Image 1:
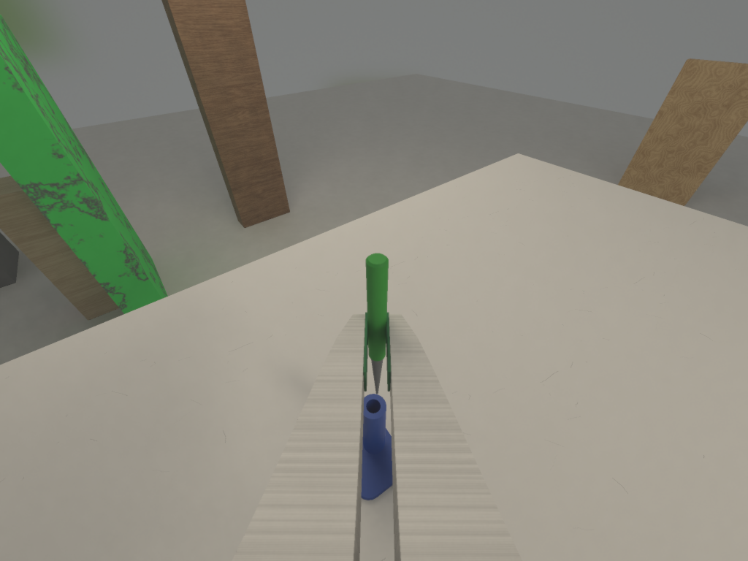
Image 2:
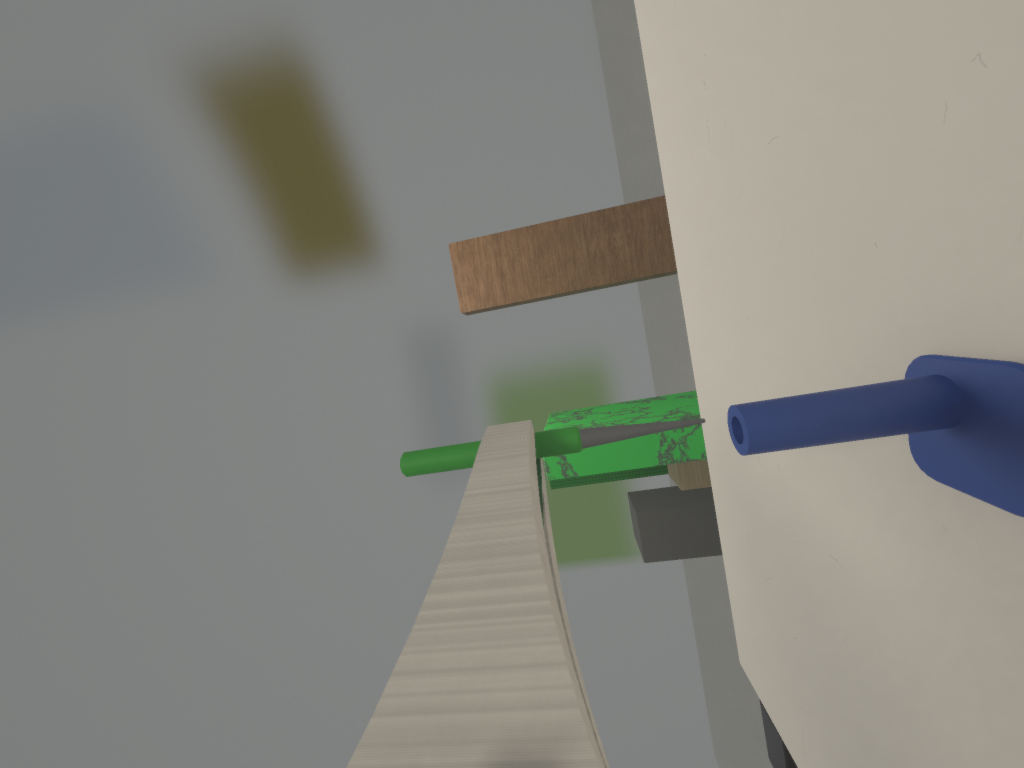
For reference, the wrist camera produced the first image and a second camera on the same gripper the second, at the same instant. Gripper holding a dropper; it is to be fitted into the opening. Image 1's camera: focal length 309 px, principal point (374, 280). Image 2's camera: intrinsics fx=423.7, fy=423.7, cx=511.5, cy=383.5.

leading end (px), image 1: (377, 393)
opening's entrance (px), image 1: (373, 406)
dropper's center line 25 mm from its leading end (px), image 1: (377, 371)
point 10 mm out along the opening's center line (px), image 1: (373, 398)
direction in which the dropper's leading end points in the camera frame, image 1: [0.01, 0.74, 0.67]
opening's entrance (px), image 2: (737, 430)
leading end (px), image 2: (704, 420)
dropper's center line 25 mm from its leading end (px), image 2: (629, 431)
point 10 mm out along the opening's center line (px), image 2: (706, 434)
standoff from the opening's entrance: 9.2 mm
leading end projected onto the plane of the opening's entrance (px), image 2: (733, 416)
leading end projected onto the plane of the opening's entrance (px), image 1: (377, 400)
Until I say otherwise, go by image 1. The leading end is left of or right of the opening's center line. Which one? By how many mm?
2.5 mm right
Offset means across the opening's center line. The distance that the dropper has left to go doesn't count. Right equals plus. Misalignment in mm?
2.5 mm
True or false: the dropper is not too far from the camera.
False
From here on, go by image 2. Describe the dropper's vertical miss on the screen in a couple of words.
Too far up
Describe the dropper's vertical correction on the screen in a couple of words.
Move it down
